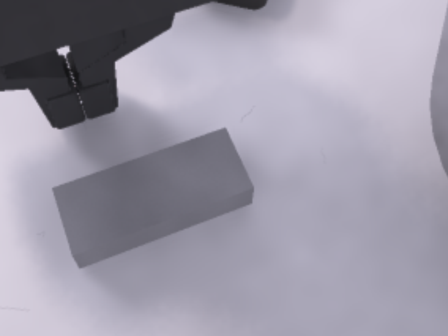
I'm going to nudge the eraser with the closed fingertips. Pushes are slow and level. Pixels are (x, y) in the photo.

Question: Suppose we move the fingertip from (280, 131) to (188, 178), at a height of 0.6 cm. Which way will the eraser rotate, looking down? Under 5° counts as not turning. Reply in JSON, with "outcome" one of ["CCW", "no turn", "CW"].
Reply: {"outcome": "no turn"}
